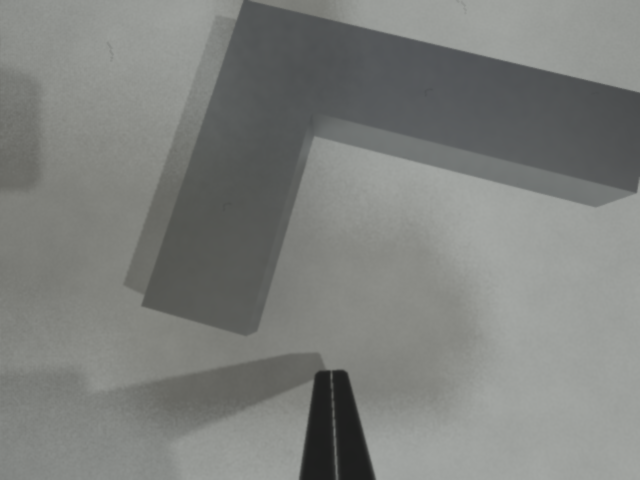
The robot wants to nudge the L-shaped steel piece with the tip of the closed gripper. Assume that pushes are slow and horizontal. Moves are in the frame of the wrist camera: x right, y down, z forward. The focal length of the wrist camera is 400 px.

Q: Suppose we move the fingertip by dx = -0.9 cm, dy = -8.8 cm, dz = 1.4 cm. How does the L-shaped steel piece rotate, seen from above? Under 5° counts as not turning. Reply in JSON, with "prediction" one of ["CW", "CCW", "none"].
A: {"prediction": "CW"}

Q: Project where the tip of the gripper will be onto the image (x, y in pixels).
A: [299, 52]

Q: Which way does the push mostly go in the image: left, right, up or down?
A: up
